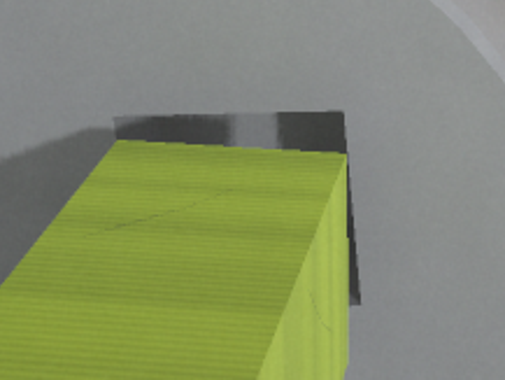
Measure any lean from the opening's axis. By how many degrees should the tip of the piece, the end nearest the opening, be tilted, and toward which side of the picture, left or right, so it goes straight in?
5° to the left

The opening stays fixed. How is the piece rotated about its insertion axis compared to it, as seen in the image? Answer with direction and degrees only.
clockwise 3 degrees

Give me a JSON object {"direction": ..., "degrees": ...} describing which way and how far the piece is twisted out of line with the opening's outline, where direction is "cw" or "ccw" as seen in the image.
{"direction": "cw", "degrees": 3}

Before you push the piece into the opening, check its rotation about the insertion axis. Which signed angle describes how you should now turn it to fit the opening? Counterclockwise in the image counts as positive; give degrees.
+3°

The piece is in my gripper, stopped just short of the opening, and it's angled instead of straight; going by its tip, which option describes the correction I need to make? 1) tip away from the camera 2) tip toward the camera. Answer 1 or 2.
2

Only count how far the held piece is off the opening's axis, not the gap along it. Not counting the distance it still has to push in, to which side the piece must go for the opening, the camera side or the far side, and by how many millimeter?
To the far side, 2 mm.

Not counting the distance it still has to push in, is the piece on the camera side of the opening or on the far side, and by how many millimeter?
On the camera side, 2 mm.
